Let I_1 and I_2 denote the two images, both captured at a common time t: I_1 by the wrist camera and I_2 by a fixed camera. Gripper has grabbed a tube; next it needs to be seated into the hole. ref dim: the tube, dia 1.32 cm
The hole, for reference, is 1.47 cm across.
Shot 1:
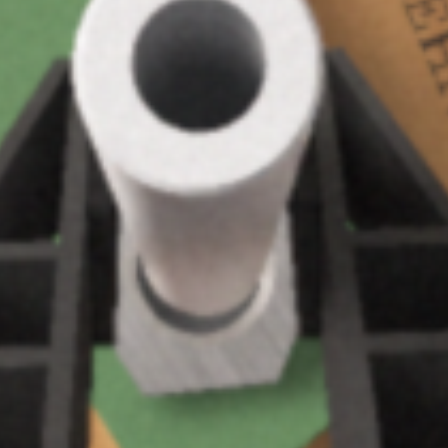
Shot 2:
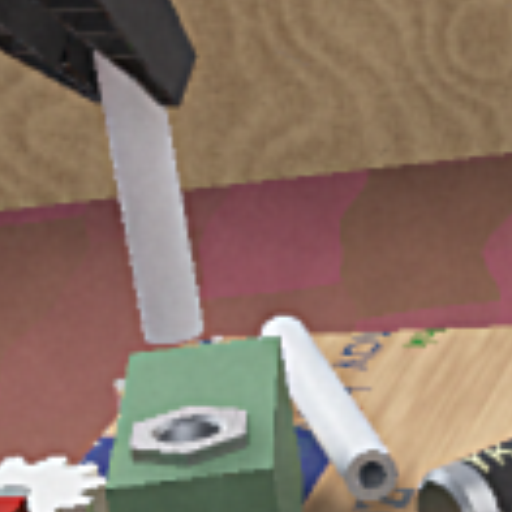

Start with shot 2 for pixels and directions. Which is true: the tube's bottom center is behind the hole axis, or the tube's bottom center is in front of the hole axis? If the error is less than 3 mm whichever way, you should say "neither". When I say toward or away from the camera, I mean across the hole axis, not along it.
neither
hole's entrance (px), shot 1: (199, 264)
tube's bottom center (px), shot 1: (205, 246)
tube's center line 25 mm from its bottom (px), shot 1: (204, 223)
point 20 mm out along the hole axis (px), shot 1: (198, 250)
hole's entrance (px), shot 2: (188, 428)
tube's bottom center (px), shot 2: (174, 333)
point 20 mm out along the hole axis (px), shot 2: (173, 344)
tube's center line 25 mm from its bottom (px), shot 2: (155, 224)
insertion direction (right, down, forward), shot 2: [0.12, 0.86, 0.50]
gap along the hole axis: 22 mm
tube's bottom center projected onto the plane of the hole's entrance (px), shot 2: (191, 428)
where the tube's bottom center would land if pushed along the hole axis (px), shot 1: (205, 263)
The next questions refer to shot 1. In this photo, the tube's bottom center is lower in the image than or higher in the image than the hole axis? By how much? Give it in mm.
0 mm
